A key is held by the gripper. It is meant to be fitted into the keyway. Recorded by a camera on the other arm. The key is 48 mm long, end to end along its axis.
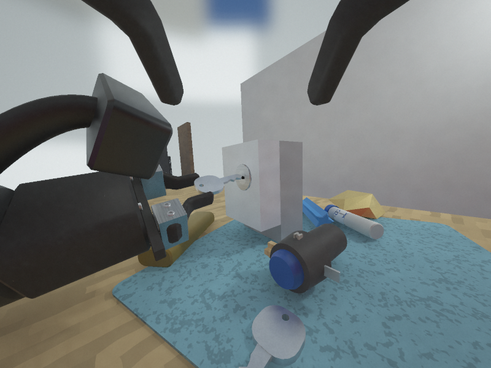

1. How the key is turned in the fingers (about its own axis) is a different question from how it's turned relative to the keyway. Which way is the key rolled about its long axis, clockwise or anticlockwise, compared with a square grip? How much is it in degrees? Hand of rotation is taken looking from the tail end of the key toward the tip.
Can't tell exactly from this view: probably between 41° clockwise and 12° anticlockwise. A closer look or another angle would help.
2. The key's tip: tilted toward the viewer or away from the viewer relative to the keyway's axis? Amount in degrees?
toward, 1°
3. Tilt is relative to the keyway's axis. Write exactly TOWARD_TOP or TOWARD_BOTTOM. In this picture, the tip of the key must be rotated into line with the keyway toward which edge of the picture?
TOWARD_BOTTOM
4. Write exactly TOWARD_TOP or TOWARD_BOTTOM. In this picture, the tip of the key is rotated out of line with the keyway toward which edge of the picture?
TOWARD_TOP
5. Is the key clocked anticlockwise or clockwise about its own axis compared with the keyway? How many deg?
Can't tell exactly from this view: probably between 55° clockwise and 2° clockwise. I'd look again from closer, or from another side.
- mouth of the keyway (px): [242, 177]
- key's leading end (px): [241, 176]
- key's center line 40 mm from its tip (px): [205, 185]
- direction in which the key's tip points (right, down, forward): [0.80, -0.24, 0.55]
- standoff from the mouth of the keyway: 1 mm
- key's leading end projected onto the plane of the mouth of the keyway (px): [241, 176]
